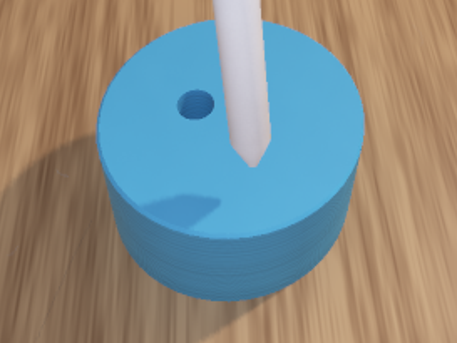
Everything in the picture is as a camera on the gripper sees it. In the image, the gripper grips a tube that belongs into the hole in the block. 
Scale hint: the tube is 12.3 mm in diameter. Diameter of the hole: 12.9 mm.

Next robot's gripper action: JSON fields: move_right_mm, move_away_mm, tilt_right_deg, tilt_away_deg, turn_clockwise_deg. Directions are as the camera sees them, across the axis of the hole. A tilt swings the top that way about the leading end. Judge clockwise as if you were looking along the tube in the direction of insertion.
{"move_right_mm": -18.0, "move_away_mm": 32.5, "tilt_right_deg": 4, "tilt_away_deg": -12, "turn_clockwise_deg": 0}
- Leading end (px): (253, 163)
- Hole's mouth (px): (195, 104)
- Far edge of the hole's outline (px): (195, 89)
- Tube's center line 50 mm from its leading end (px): (239, 34)
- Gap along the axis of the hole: 12.2 mm
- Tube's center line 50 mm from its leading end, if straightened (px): (256, 59)
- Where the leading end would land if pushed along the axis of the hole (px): (252, 184)
